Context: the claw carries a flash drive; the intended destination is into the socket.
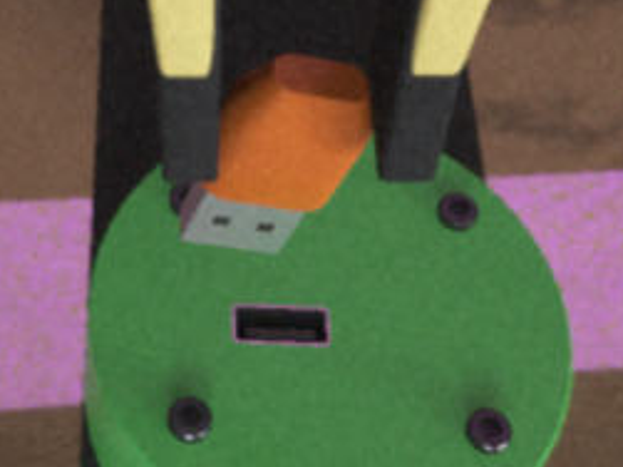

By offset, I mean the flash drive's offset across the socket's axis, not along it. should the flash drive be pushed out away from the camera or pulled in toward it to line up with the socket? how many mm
pushed out away from the camera, 4.7 mm
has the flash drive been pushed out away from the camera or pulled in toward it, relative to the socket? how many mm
pulled in toward the camera, 4.7 mm
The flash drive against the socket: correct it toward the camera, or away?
away
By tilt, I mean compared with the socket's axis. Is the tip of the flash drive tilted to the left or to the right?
The tip is tilted to the left.
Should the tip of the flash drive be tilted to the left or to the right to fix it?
The tip should be tilted to the right.
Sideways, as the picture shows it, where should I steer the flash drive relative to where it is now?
Further right
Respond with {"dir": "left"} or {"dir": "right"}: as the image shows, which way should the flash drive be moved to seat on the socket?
{"dir": "right"}
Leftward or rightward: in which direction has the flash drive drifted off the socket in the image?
Leftward
